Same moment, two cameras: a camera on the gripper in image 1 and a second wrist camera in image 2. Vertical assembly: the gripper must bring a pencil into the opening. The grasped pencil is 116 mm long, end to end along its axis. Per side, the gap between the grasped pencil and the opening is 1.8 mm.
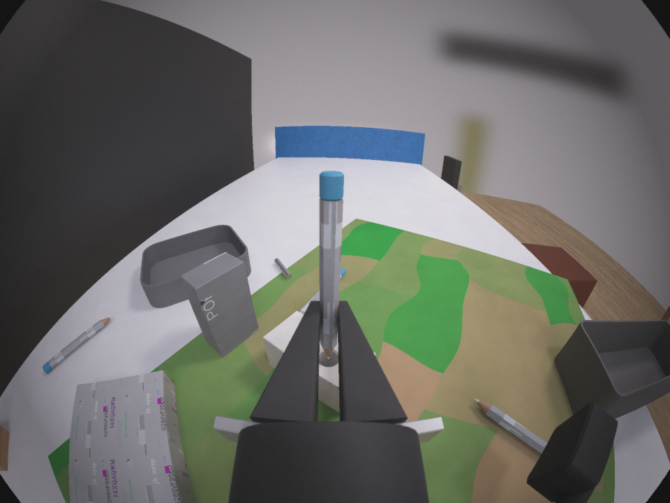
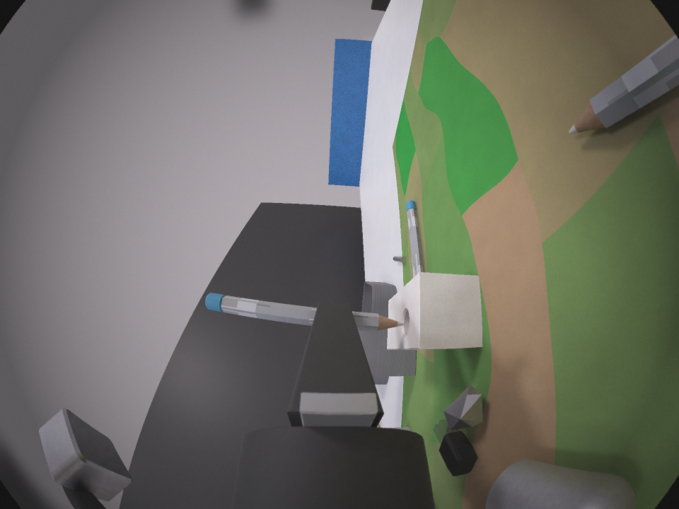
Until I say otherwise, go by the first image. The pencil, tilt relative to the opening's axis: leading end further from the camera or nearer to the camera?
Nearer
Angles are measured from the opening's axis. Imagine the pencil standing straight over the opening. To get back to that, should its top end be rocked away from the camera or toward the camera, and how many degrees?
Toward the camera, 2.2 degrees.
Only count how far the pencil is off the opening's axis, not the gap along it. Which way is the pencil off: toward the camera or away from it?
Toward the camera, 2 mm.
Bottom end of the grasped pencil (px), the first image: [328, 358]
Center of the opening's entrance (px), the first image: [328, 357]
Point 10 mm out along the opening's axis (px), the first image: [328, 348]
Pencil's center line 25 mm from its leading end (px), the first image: [328, 332]
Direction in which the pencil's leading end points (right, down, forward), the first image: [-0.02, 0.88, 0.47]
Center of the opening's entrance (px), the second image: [405, 322]
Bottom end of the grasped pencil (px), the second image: [403, 324]
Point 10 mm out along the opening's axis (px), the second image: [388, 321]
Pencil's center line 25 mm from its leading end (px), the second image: [359, 321]
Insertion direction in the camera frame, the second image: [1.00, 0.07, -0.01]
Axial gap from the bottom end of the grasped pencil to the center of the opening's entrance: 1 mm
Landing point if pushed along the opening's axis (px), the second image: [405, 324]
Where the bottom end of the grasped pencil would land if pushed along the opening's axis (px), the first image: [328, 359]
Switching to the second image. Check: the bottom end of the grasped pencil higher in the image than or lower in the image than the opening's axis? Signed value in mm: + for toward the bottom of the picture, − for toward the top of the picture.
1
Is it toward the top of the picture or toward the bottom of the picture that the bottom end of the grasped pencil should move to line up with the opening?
Up
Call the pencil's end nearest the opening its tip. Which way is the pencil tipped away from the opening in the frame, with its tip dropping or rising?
dropping
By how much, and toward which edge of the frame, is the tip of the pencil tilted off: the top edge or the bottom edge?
1.7° toward the bottom edge
